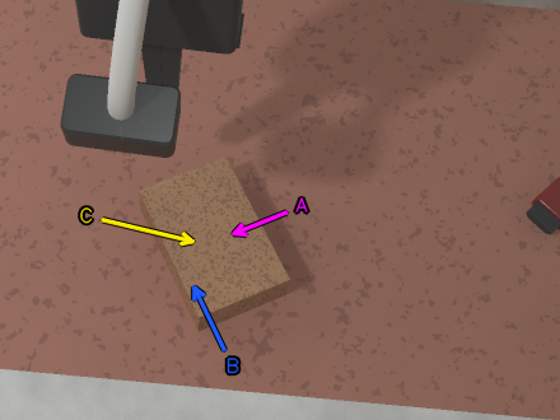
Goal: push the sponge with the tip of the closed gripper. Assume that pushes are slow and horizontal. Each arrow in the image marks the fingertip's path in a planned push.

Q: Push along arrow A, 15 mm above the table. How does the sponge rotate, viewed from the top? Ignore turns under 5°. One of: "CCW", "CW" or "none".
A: none

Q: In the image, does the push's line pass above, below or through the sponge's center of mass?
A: Through it

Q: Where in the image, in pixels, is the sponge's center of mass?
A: (212, 242)

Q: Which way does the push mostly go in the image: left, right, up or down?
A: left

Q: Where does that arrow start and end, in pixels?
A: From (286, 212) to (234, 233)
